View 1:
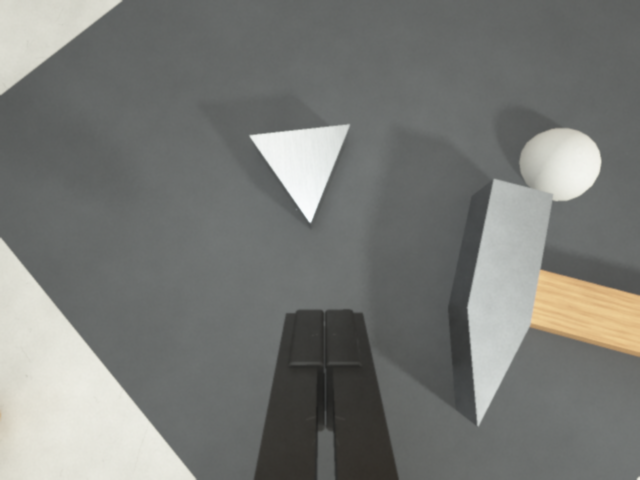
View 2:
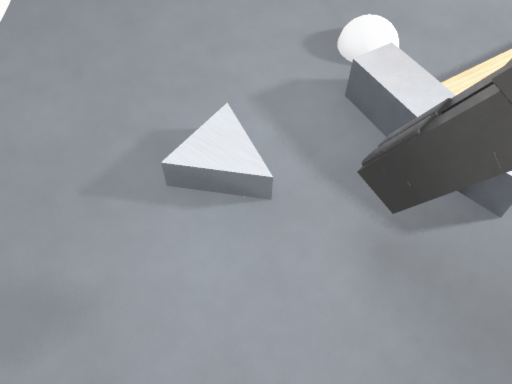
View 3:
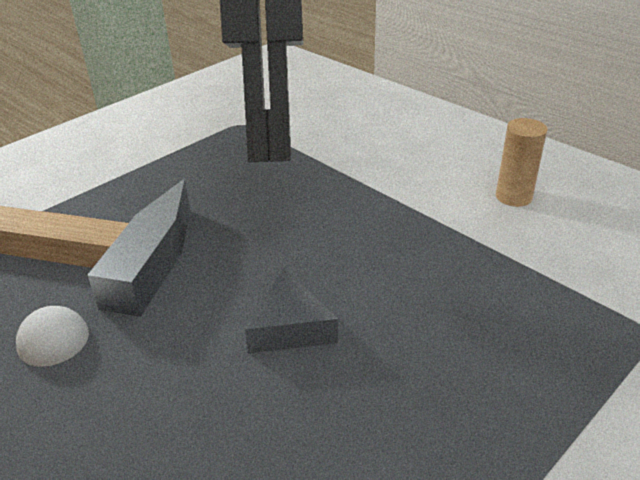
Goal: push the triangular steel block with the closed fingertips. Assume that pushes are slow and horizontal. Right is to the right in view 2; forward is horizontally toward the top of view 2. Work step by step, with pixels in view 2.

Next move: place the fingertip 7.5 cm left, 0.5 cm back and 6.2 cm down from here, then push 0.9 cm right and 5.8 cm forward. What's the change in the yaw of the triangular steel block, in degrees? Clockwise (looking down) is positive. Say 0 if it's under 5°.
Center of mass: [221, 157]
Path: [210, 256] to [232, 163]
Looking along the push, its line passes 0.6 cm right of the center of mass.
Pushing on the right turns it counterclockwise.
Answer: -47
